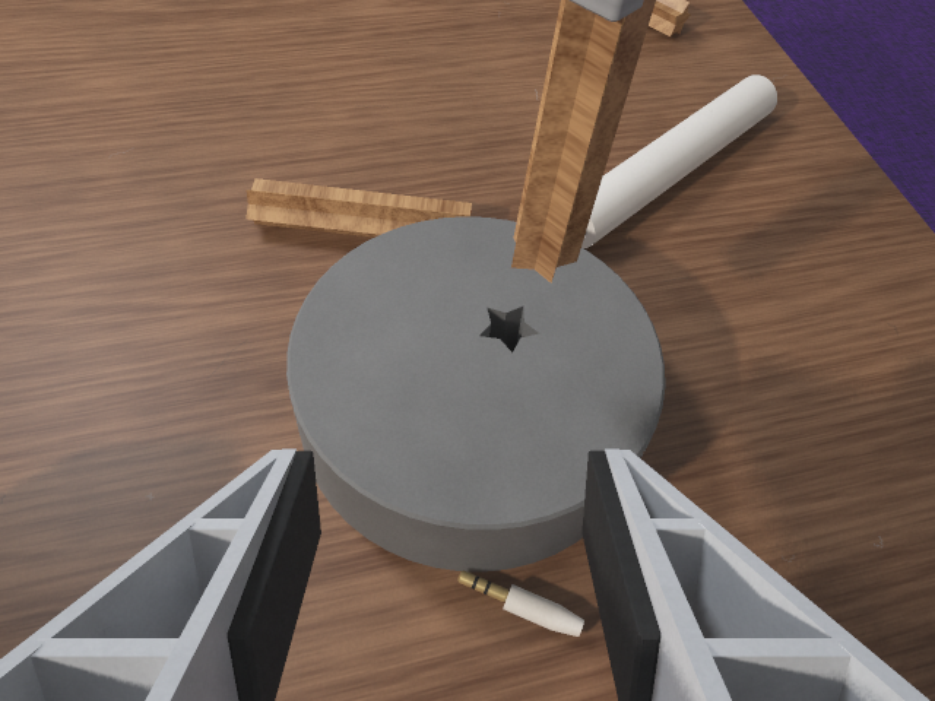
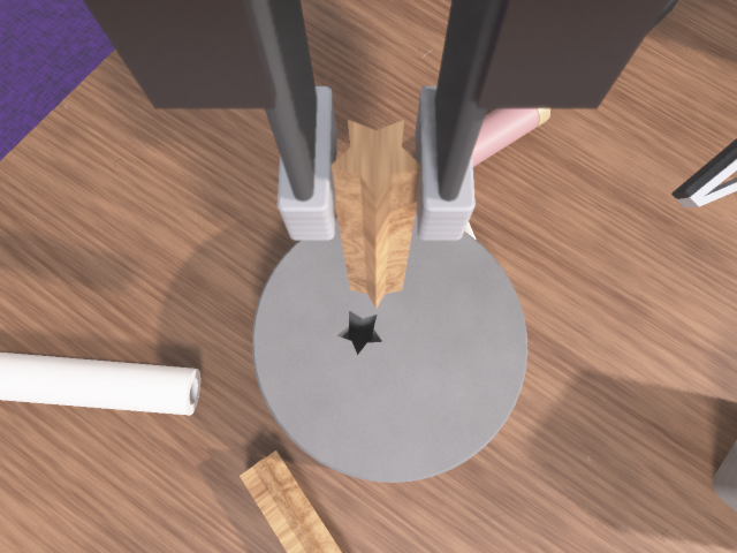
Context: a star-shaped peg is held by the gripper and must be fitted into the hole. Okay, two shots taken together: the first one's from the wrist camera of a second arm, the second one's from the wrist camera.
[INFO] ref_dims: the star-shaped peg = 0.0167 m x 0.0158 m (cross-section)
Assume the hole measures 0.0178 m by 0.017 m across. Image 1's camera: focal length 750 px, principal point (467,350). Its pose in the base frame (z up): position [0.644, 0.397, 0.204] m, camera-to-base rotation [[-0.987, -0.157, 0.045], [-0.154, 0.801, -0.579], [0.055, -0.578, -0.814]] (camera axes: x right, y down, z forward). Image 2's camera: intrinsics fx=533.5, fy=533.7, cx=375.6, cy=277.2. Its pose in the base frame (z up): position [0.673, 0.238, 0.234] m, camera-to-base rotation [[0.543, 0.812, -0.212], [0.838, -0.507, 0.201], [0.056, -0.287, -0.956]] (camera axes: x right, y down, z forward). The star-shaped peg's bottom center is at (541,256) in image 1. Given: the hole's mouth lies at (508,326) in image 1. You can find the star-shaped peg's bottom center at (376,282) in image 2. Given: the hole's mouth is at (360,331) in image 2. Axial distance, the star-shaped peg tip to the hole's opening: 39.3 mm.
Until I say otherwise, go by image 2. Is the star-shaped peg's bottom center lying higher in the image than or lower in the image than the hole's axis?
higher
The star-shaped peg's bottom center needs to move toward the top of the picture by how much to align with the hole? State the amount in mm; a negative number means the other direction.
-8.4
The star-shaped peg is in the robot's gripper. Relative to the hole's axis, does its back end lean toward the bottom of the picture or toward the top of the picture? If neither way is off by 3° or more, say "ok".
ok
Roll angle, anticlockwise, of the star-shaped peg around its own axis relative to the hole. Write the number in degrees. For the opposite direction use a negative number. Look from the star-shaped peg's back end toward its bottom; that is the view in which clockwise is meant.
7
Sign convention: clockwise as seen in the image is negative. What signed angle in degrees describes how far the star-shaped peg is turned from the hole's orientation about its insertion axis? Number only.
7
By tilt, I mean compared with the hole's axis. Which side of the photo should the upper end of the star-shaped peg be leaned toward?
The right.
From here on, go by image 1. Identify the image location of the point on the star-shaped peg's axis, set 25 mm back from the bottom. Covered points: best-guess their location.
(561,175)
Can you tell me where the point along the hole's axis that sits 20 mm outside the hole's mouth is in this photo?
(515,282)
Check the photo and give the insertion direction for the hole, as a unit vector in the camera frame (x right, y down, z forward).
[-0.06, 0.58, 0.81]
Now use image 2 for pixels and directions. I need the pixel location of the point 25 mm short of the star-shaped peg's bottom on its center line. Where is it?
(376,256)
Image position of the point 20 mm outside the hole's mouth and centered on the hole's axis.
(362,320)
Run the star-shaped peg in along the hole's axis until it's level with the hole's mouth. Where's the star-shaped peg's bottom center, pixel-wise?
(370,310)
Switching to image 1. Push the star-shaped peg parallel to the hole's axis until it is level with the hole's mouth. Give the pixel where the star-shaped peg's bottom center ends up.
(522,350)
